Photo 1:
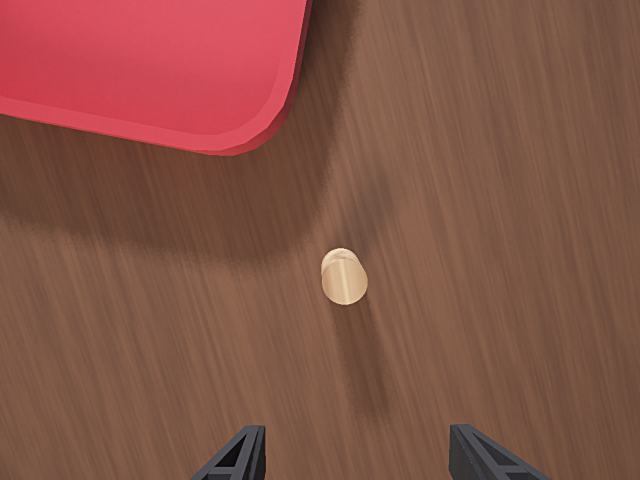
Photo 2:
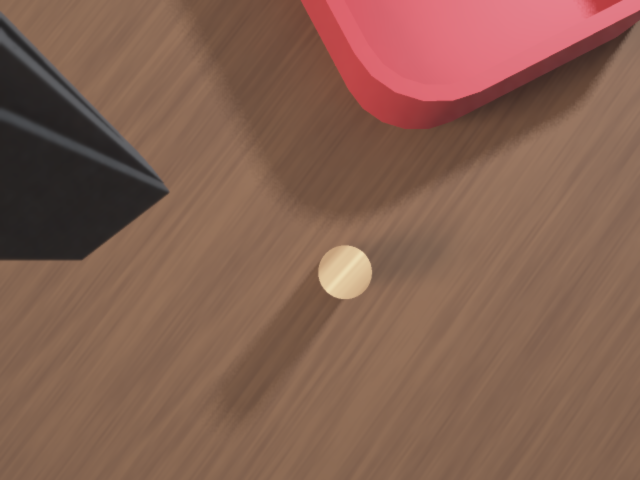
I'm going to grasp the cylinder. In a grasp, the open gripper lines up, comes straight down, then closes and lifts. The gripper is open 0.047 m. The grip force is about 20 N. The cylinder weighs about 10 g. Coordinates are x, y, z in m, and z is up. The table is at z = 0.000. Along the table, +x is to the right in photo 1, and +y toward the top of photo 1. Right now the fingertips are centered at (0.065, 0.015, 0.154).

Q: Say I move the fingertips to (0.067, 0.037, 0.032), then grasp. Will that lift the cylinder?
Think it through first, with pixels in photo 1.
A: Open fingertips: (296, 274) and (387, 274)
Their height above the table: 0.032 m
Way in: clear.
The fingers overlap it by 0.010 m from their tips.
Width at the pads: 0.022 m
Once gripped, the pads press on it head-on.
Weight: about 10 g
Center of mass: (342, 274), 0.002 m horizontally from the middle of where it's gripped
The pads can hold that.
Answer: Yes

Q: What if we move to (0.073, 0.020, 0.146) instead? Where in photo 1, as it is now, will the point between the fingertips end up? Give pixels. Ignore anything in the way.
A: (386, 414)

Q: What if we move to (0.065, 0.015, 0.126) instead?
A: (349, 398)

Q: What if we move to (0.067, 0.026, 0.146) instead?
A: (363, 395)

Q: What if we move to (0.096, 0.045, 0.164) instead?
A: (498, 349)

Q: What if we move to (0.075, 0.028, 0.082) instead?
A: (366, 318)

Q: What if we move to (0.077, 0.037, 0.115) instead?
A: (383, 320)

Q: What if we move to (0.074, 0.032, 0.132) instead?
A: (380, 354)
